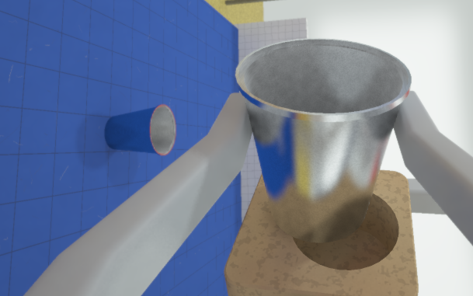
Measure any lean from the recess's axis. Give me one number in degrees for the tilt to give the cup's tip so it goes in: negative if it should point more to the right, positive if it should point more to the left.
-3°
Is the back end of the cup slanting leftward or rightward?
It slants rightward.
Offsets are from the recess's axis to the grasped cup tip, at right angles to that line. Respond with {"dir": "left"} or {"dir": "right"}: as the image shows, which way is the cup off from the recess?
{"dir": "left"}
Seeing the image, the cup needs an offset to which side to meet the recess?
The right
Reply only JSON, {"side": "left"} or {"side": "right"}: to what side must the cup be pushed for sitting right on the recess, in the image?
{"side": "right"}
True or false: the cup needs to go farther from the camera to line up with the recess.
False
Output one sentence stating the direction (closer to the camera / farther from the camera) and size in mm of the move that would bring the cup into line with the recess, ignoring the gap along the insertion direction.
Move it 8.7 mm closer to the camera.
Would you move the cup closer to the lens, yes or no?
Yes
